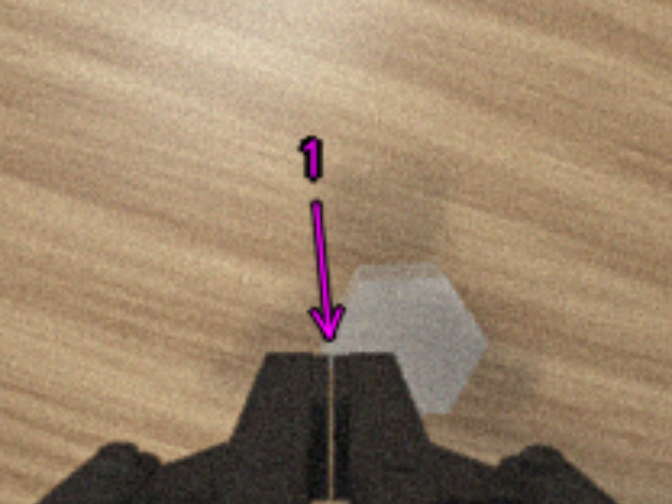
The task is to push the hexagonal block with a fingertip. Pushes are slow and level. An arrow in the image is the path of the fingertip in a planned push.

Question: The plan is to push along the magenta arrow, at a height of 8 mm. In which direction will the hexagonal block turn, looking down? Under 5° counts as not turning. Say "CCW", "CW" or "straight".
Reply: CCW
